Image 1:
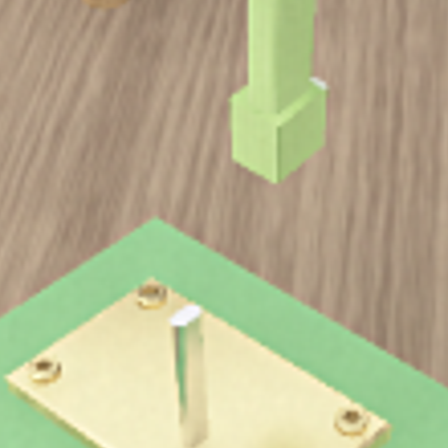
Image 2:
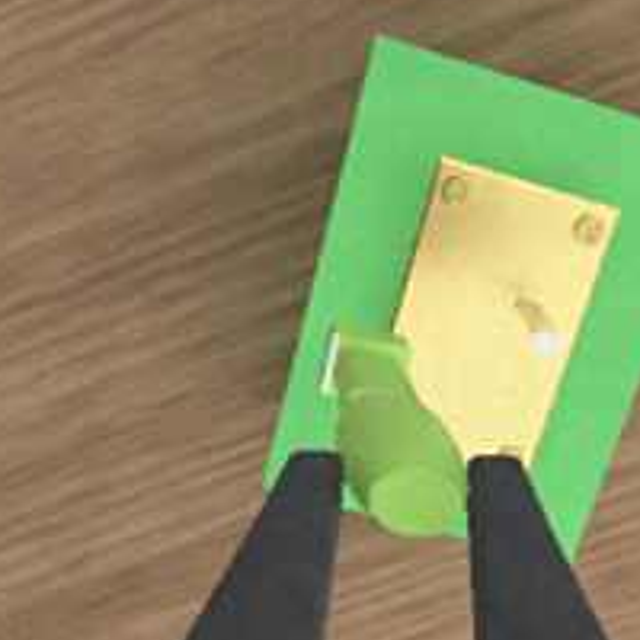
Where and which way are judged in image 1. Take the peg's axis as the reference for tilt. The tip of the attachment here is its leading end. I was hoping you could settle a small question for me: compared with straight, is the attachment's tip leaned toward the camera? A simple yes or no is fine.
No

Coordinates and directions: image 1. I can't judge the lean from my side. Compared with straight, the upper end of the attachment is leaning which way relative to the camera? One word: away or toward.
toward

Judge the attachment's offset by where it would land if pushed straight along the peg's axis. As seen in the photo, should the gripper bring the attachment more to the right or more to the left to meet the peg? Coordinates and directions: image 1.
It should bring it more to the left.

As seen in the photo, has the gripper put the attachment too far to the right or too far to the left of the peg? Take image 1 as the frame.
It has put it too far to the right.

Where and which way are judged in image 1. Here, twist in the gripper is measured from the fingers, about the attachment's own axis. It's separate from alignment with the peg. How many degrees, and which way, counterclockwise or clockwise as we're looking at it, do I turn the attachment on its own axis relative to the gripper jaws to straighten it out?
11 degrees counterclockwise

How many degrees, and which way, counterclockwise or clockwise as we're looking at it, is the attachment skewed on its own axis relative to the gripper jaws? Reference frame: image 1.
11 degrees clockwise

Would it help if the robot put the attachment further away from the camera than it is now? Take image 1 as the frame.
No

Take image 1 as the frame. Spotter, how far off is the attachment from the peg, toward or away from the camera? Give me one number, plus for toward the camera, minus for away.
-31.0 mm
